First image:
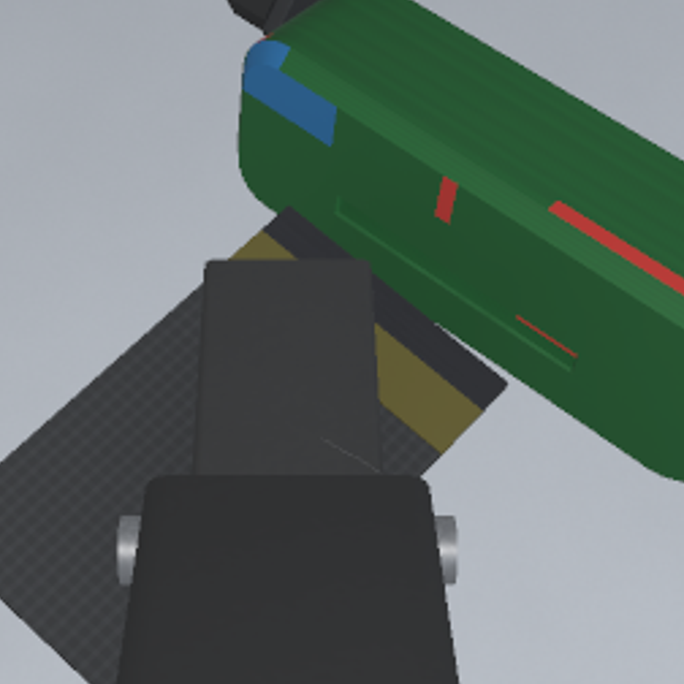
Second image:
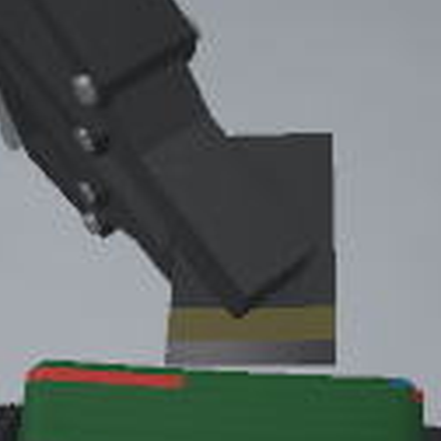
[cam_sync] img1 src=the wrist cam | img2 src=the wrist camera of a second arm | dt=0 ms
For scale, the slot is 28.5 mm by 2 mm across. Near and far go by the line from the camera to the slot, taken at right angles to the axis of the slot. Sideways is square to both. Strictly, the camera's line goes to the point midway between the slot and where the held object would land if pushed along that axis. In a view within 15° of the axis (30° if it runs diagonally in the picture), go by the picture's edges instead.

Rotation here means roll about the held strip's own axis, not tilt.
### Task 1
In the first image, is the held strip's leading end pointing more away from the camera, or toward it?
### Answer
Away
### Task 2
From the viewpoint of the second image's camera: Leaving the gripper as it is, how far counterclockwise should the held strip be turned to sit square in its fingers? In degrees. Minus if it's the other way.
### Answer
-14.3
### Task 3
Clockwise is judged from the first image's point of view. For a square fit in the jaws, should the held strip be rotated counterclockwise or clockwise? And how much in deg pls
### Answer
Counterclockwise, 14.3 deg
